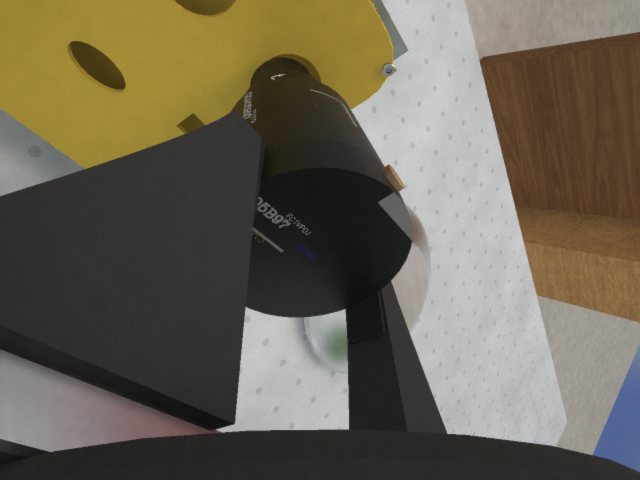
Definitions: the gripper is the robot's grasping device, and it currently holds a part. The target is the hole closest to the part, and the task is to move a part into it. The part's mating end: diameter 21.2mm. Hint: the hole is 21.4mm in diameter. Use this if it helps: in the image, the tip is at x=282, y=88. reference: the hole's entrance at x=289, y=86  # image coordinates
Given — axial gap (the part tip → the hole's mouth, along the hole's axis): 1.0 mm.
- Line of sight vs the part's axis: 24°
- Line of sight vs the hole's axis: 26°
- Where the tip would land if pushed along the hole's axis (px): x=282, y=87

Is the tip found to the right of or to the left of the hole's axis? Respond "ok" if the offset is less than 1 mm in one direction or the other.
Left

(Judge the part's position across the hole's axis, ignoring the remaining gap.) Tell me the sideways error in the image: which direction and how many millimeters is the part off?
Left, 2 mm

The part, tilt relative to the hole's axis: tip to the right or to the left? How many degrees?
Left, 4°
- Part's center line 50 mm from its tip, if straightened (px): x=283, y=182
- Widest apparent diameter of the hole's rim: 65 px
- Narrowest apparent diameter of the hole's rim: 61 px

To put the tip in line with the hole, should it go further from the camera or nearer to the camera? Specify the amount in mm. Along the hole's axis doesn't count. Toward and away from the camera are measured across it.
0 mm
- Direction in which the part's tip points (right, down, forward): [-0.15, -0.66, 0.73]

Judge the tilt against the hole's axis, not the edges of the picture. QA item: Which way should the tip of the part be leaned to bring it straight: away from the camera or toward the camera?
The tip should be leaned 3° toward the camera.
